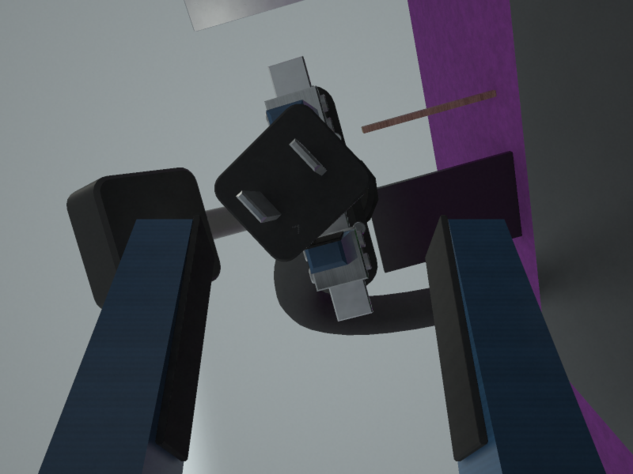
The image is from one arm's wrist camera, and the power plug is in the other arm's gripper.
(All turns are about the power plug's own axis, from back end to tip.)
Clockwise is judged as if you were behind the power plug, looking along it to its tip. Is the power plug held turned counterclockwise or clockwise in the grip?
Clockwise

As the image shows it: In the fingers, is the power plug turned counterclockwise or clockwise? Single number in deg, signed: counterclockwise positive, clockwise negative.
28

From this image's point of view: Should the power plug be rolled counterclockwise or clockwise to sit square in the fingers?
Clockwise

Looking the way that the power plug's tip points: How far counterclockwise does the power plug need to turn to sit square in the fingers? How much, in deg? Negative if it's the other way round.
28
